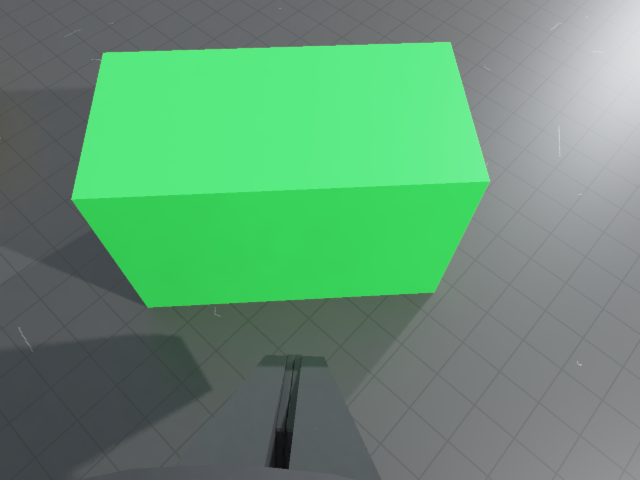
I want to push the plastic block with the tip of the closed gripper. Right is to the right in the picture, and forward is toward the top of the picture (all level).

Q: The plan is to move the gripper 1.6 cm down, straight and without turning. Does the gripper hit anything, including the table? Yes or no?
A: No

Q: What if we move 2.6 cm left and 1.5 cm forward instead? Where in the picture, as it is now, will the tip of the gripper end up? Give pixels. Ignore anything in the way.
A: (203, 326)

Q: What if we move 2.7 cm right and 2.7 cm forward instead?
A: (390, 288)
